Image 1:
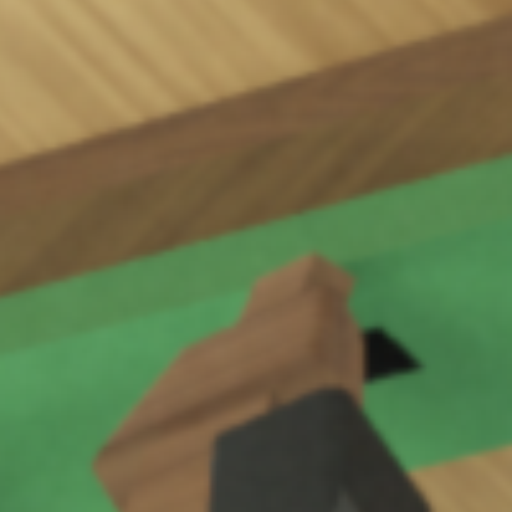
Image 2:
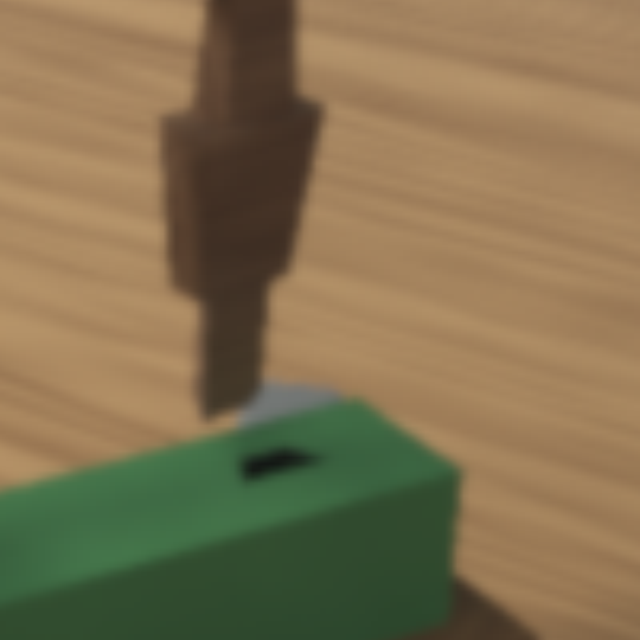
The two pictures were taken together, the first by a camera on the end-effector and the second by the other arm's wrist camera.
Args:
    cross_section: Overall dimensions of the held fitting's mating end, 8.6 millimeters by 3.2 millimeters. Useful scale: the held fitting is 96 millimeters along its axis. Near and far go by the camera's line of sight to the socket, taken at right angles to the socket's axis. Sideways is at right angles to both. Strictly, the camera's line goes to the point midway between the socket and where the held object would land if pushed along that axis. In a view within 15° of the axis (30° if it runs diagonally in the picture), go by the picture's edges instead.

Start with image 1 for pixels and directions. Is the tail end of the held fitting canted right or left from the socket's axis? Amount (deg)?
1 degree right

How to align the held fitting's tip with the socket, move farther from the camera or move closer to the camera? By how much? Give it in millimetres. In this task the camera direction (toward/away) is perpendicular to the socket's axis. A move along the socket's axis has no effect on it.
5.5 mm farther

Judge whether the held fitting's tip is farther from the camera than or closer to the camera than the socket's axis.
Closer

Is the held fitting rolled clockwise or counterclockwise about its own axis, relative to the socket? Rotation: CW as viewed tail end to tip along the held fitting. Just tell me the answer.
Counterclockwise

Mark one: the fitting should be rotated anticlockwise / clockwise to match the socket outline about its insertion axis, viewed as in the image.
clockwise
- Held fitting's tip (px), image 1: [299, 276]
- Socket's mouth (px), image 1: [353, 360]
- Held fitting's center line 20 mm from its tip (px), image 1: [258, 375]
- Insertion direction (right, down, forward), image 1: [0.18, -0.29, 0.94]
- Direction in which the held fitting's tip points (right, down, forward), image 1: [0.16, -0.30, 0.94]
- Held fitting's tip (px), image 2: [219, 409]
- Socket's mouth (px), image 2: [274, 461]
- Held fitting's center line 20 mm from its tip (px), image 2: [233, 232]
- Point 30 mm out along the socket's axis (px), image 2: [291, 186]
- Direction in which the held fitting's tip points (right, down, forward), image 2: [-0.05, 0.92, 0.38]
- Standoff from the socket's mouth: 2.3 mm
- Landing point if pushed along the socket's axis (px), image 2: [218, 429]
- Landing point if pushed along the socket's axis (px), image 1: [304, 266]

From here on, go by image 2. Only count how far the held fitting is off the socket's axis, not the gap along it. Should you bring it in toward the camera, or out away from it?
In toward the camera

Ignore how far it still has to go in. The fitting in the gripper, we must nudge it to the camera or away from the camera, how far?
To the camera, 6.1 mm.
